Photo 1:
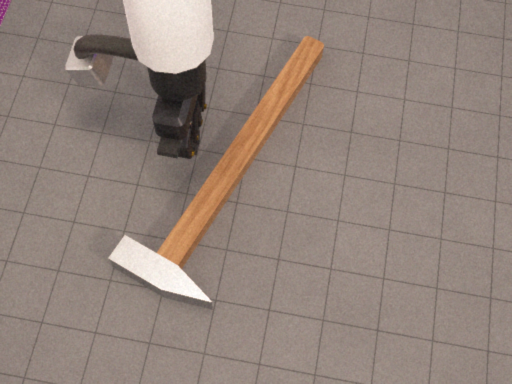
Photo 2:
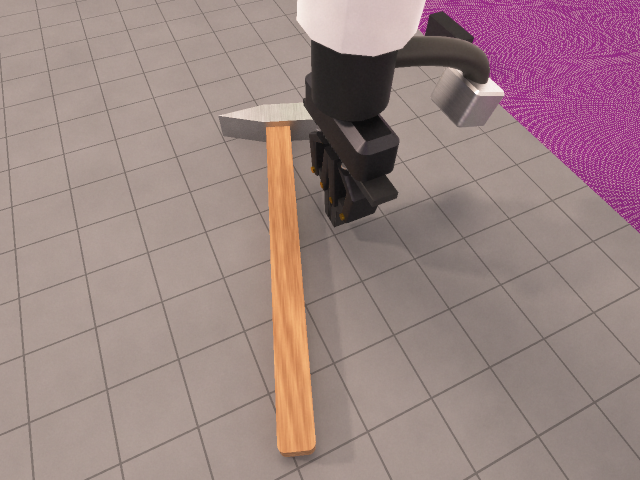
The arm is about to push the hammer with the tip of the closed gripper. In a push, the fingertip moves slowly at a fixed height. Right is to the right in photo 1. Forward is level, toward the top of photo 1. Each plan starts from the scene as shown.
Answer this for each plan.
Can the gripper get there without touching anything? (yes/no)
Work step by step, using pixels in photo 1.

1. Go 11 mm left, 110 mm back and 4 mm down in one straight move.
Path of the gripper's tip: (187, 145) to (168, 270)
Height above the table: 14 mm to 10 mm
After 49 mm, a finger hits the hammer at (187, 207).
Answer: no

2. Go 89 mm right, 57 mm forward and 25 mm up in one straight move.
Path of the gripper's tip: (187, 145) to (292, 73)
Height above the table: 14 mm to 39 mm
Nothing is in the way.
Answer: yes

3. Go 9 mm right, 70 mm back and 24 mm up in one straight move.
Path of the gripper's tip: (187, 145) to (194, 209)
Height above the table: 14 mm to 39 mm
Nothing is in the way.
Answer: yes
